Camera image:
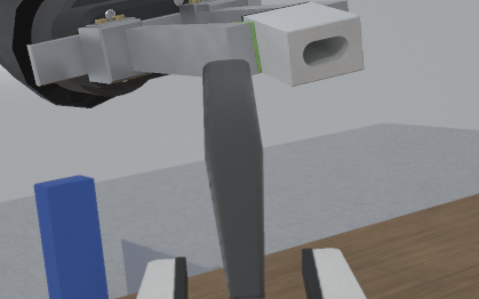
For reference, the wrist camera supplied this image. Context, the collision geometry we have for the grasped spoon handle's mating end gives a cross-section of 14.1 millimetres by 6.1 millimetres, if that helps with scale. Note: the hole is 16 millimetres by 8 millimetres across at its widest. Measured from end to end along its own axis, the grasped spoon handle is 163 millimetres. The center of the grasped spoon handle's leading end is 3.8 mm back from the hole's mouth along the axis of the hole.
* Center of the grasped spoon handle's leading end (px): (225, 65)
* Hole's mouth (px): (326, 51)
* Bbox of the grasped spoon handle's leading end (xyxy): [211, 59, 240, 71]
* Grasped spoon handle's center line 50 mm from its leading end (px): (232, 136)
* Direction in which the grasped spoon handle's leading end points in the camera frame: [-0.02, -0.50, 0.87]
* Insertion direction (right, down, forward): [-0.34, -0.32, 0.88]
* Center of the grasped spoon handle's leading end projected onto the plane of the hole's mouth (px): (221, 63)
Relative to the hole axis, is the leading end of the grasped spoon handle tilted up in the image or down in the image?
Up
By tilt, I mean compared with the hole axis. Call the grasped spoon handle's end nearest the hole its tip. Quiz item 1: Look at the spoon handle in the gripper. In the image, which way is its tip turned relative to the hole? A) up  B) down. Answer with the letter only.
A
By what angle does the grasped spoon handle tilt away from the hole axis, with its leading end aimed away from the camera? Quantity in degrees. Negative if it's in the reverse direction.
13
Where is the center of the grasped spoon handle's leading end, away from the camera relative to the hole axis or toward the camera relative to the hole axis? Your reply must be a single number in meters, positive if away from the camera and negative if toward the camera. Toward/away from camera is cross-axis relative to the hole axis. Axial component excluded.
-0.031
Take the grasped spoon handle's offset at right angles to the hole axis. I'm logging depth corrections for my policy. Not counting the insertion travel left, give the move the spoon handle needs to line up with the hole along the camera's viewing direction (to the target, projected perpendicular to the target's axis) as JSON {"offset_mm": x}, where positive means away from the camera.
{"offset_mm": 31}
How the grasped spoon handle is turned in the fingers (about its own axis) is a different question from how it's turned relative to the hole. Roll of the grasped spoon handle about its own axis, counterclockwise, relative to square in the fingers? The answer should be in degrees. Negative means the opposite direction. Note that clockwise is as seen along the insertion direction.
1
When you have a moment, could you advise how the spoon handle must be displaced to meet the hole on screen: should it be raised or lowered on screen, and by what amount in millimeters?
Raised, 16 mm
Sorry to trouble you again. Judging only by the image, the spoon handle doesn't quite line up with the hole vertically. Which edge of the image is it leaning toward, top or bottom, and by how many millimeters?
Bottom, 16 mm
